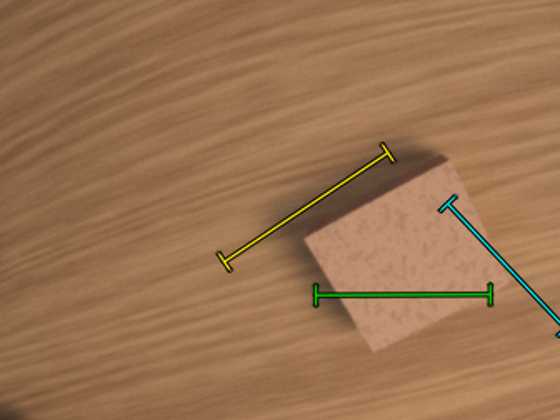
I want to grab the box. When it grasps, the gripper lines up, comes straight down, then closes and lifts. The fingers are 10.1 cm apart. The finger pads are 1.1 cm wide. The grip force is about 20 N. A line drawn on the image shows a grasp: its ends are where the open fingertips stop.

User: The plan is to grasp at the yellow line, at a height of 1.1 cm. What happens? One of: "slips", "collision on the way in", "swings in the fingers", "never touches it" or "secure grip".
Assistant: never touches it
